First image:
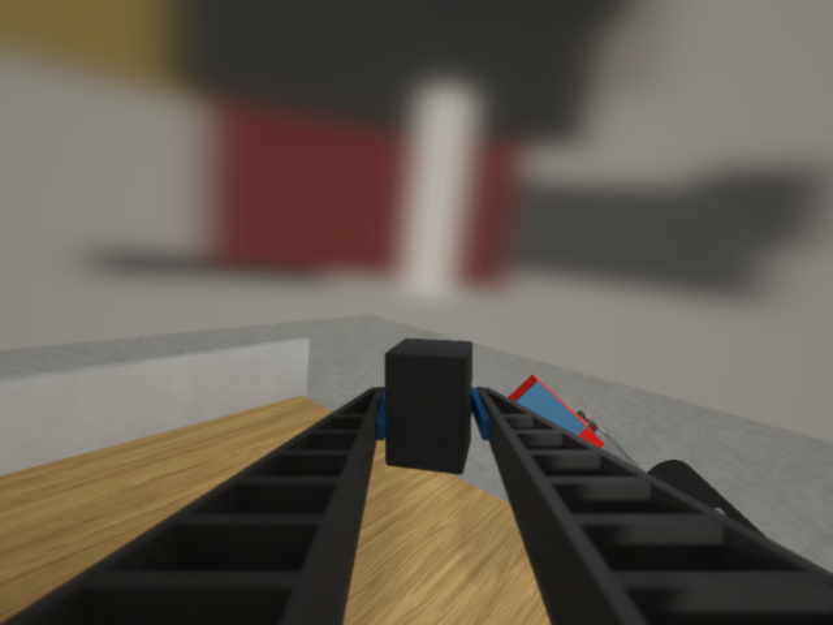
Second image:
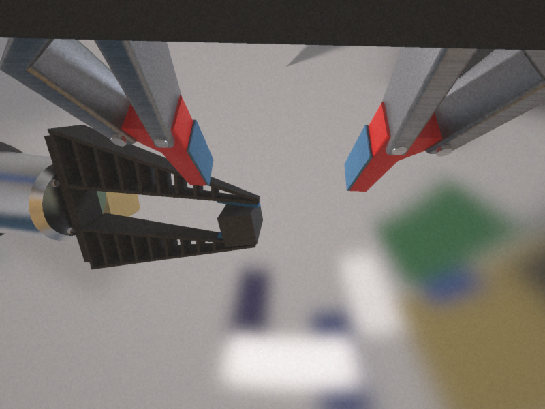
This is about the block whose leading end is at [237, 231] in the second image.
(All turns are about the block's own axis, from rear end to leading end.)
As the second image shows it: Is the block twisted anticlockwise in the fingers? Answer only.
yes
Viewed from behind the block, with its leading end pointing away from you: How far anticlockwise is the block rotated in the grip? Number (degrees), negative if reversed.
-13.6
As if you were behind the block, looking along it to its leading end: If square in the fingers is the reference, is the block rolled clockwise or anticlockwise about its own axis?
clockwise
